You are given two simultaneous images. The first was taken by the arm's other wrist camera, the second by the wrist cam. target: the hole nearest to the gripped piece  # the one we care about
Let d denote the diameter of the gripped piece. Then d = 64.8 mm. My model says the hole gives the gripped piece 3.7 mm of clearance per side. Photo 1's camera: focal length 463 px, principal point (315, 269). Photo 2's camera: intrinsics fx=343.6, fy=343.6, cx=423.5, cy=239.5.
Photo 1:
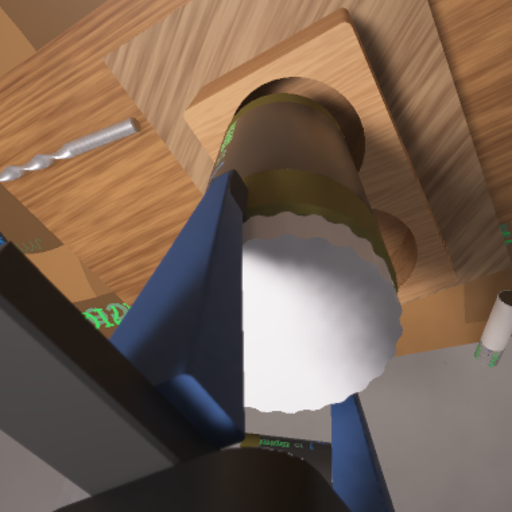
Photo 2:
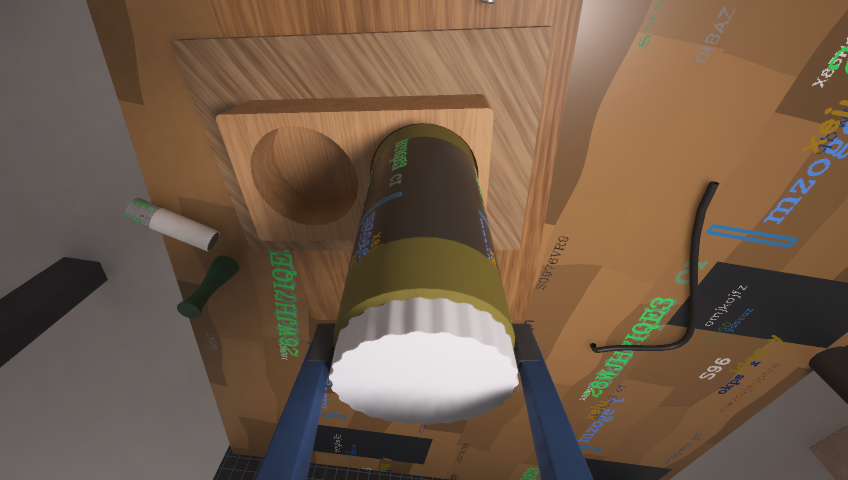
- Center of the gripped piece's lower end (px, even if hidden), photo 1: (284, 156)
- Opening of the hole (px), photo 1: (296, 148)
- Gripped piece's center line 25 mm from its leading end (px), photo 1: (285, 174)
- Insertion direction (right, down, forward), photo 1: [0.02, -0.61, 0.79]
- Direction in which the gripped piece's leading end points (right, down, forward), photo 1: [-0.06, -0.54, 0.84]
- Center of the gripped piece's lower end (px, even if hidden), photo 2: (424, 172)
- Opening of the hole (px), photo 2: (423, 178)
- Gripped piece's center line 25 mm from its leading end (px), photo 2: (424, 193)
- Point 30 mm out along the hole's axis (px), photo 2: (421, 199)
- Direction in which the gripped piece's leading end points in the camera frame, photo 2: [0.00, -0.65, 0.76]
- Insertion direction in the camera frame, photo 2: [0.04, -0.56, 0.83]
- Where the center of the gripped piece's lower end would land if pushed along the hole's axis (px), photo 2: (424, 168)
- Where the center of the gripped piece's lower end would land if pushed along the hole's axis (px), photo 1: (285, 152)
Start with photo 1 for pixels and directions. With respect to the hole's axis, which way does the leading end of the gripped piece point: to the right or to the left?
Left
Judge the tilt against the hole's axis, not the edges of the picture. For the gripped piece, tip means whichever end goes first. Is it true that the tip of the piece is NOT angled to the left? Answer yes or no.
no
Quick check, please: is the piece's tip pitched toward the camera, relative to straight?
No
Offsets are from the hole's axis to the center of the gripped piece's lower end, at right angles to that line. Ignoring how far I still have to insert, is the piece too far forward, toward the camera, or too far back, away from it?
It's too far back.
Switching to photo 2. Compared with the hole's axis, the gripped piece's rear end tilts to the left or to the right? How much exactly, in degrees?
3° right
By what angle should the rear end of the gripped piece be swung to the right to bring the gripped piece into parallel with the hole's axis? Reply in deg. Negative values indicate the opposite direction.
-3
